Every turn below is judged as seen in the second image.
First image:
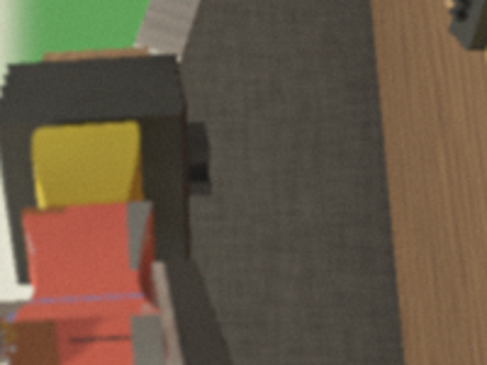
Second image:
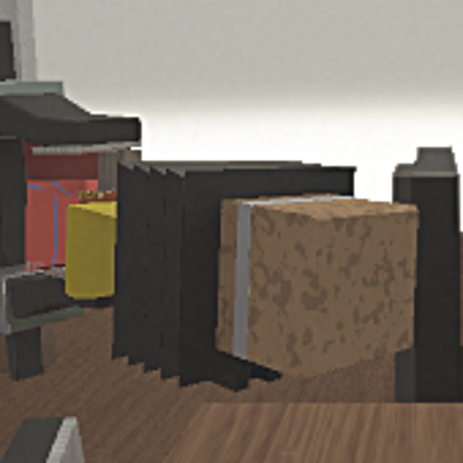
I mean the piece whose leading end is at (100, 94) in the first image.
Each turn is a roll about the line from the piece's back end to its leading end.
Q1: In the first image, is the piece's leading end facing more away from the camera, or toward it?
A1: Away

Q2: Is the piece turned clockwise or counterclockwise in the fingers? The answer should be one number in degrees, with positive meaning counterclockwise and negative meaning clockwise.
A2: -5
